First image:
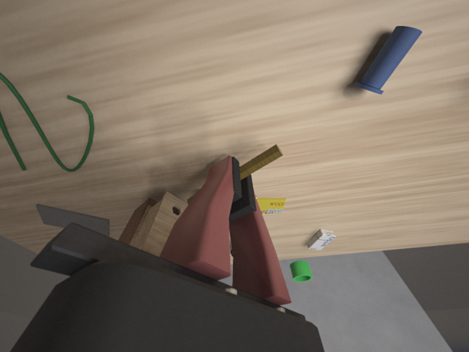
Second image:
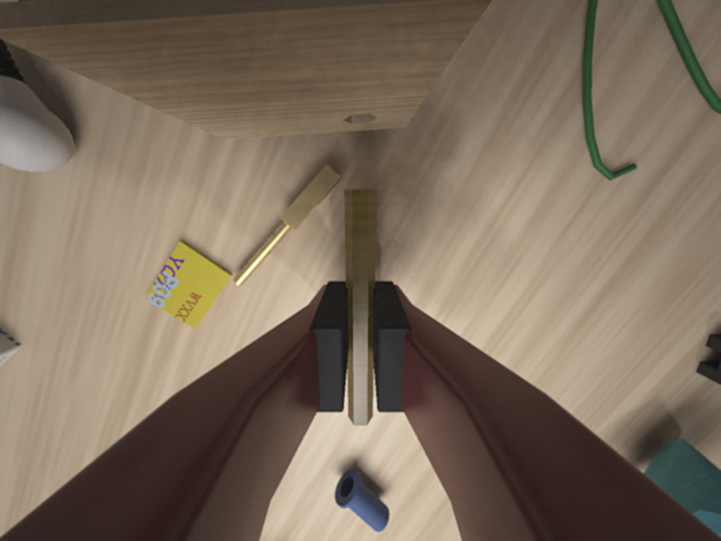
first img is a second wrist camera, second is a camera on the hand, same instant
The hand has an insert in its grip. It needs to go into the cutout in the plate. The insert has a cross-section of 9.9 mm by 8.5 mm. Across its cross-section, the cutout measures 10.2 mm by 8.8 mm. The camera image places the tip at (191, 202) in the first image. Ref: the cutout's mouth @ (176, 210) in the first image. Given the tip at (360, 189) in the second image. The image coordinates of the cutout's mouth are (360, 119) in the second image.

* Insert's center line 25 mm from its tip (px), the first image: (212, 189)
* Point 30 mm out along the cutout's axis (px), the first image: (198, 195)
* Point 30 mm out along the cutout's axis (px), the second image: (366, 223)
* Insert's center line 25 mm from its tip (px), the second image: (360, 268)
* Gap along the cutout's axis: 20 mm
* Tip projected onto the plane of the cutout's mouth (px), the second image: (356, 117)
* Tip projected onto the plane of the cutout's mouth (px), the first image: (177, 212)
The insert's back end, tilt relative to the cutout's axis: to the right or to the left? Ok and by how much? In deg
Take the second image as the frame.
4 degrees left
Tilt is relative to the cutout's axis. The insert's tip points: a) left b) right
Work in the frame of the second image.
b
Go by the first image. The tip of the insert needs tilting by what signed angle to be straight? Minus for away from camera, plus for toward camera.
-2°
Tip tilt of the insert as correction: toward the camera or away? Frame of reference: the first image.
As correction, the tip should be tilted 2° away from the camera.
